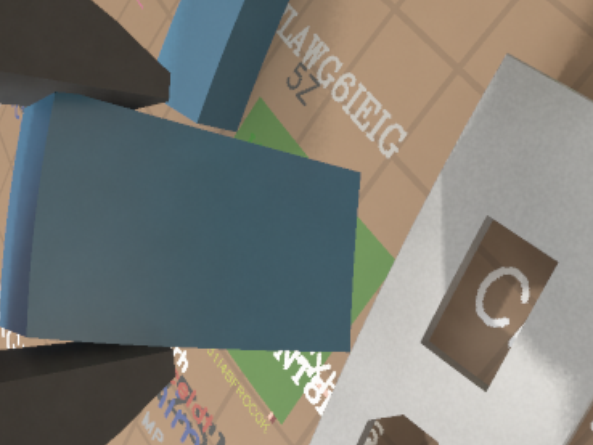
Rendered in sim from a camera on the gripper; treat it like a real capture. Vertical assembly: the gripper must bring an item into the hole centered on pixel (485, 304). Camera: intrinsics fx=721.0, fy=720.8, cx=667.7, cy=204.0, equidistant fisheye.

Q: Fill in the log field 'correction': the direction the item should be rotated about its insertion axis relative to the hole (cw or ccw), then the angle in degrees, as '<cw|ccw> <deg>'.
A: cw 32
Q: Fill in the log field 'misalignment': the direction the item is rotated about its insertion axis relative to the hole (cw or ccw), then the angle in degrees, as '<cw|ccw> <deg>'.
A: ccw 32
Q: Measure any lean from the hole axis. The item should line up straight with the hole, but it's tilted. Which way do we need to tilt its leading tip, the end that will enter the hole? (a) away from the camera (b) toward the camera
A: a
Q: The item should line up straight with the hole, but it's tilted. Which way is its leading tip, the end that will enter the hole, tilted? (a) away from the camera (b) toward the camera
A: b
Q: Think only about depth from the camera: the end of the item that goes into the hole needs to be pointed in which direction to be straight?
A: Away from the camera
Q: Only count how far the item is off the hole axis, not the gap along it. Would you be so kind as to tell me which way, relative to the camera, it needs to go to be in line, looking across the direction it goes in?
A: Toward the camera
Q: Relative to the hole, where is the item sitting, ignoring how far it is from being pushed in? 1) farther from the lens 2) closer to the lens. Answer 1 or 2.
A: 1
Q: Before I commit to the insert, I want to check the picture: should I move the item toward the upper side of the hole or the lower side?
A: Move it toward the lower side in the picture.
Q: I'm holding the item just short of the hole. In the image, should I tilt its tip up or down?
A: Up
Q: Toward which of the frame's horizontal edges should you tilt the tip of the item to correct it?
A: Toward the top edge
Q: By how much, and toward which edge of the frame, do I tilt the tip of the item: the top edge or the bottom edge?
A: 6° toward the top edge
